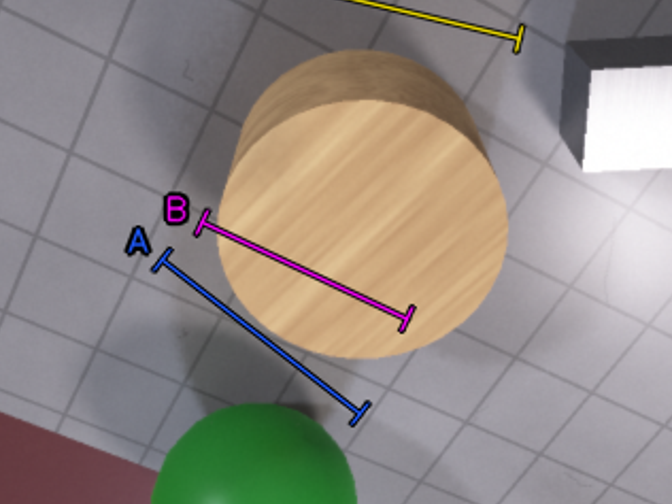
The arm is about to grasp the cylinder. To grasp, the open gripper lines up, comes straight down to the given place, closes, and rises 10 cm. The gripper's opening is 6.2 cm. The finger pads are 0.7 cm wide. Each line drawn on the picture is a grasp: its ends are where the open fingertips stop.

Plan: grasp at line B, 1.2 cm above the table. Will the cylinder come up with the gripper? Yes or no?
No
